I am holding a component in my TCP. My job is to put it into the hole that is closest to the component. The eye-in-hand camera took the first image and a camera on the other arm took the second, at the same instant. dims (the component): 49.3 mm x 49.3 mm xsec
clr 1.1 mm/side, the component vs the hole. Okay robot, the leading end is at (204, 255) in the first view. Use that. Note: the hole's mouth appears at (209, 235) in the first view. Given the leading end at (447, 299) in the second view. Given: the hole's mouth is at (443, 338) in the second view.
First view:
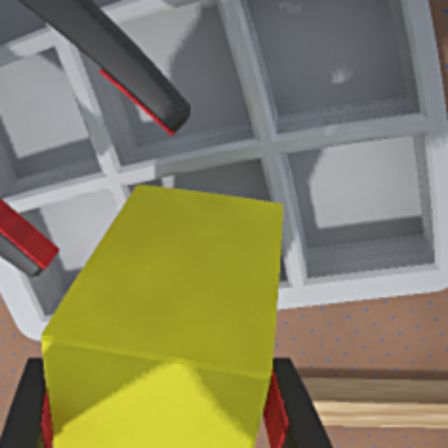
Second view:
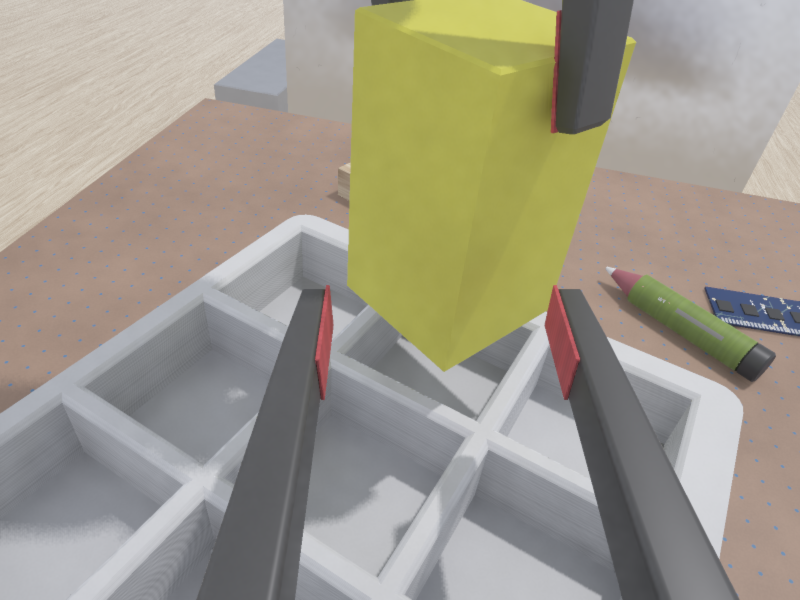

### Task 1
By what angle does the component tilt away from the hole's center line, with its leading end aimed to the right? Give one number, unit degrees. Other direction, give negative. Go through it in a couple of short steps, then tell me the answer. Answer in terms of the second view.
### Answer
Leading end at (447, 299)
50 mm back along its center line: (469, 168)
If it were straight, that would be at (469, 168)
The difference has a component of 0.0 px to the right
At about 3.46 px/mm, that's 0.0 / 3.46 = 0.0 mm
Its rear end leans asin(0.0 / 50) = 0° that way
Answer: 0

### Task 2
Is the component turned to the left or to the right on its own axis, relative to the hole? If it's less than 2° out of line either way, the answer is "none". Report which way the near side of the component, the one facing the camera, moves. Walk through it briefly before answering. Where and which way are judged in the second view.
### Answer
Across its leading end, its midline runs from (403, 264) to (497, 339)
Matched to the hole, that would run from (388, 274) to (510, 327)
So it's rolled about 20° to the left
Answer: left
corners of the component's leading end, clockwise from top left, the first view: (140, 185), (280, 204), (261, 321), (137, 301)
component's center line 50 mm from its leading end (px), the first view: (179, 338)
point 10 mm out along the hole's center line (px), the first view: (205, 246)
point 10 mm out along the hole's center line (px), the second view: (446, 318)
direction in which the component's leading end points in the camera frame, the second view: [-0.08, 0.76, 0.65]
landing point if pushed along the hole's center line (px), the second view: (440, 338)
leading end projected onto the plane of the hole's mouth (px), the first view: (211, 233)
